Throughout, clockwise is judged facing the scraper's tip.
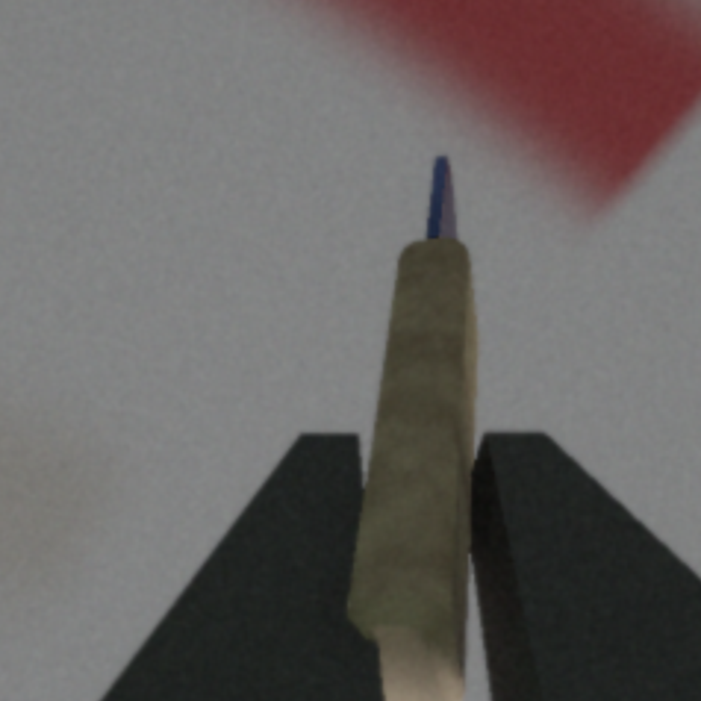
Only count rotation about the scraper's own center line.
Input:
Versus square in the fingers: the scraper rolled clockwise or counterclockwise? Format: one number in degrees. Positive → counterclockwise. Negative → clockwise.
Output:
-15
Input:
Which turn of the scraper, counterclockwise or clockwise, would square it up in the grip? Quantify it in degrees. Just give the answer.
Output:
15° counterclockwise
